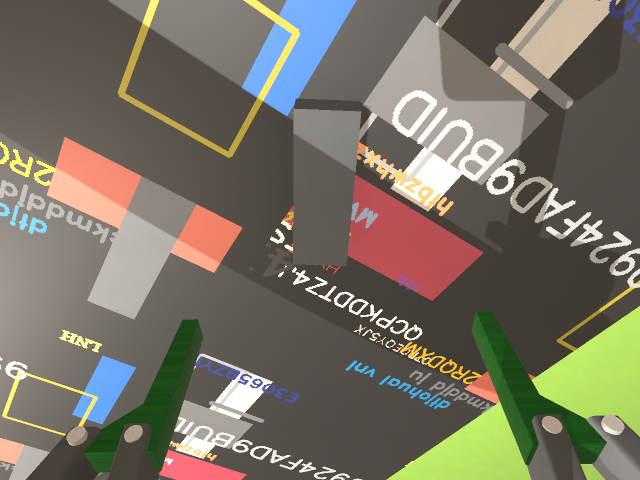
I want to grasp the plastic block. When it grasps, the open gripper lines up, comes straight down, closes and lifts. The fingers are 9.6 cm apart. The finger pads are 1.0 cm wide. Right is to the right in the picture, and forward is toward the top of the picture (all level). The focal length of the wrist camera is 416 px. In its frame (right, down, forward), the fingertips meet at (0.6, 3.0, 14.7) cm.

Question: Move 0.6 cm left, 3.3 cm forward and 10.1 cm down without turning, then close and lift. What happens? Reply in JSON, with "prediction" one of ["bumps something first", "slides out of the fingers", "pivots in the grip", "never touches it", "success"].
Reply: {"prediction": "success"}

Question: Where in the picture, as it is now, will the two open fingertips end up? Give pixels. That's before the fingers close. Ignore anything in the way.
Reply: (226, 137) and (414, 129)

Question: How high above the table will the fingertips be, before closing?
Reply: 0.7 cm
